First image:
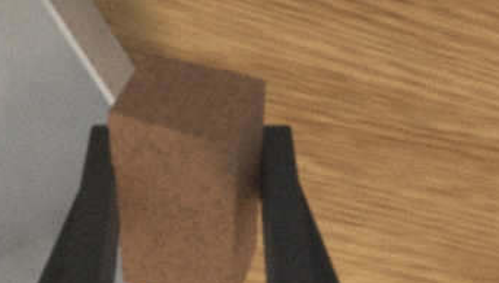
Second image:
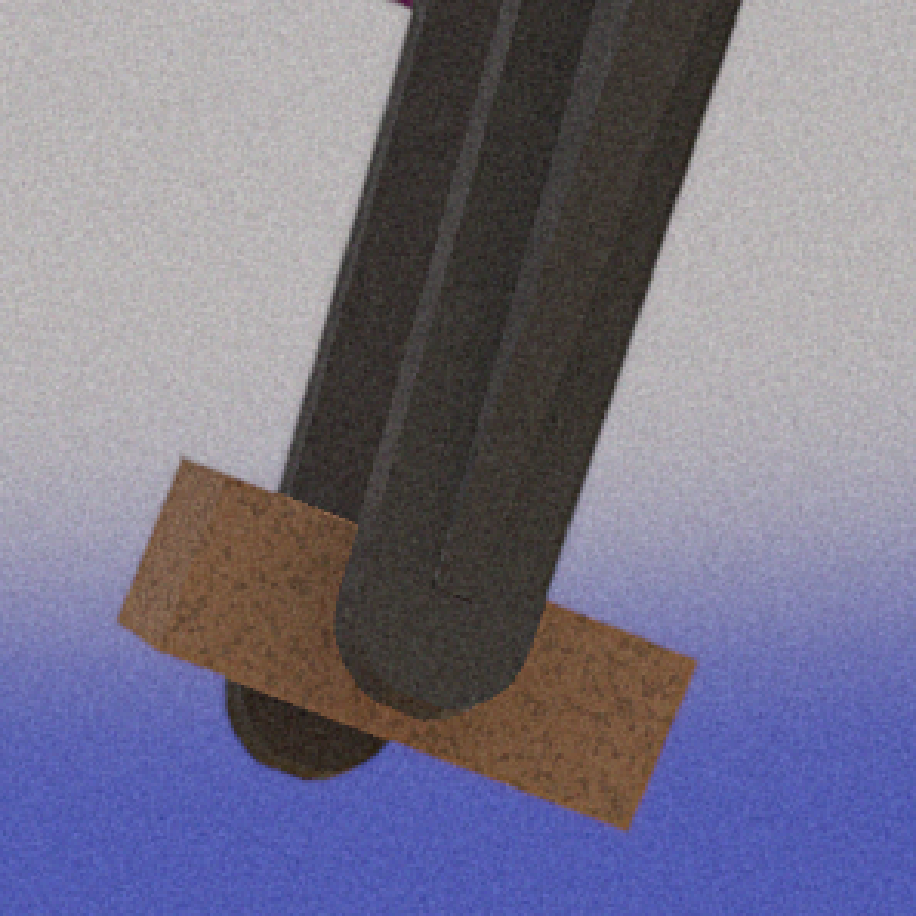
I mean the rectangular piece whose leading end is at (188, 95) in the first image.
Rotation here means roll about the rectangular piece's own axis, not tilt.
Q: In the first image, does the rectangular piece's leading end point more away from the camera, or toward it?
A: toward

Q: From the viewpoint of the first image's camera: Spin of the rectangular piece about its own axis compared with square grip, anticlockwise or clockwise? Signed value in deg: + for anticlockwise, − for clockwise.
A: -20

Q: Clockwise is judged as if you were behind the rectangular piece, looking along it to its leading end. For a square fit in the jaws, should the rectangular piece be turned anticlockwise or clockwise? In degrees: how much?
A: 20 deg clockwise
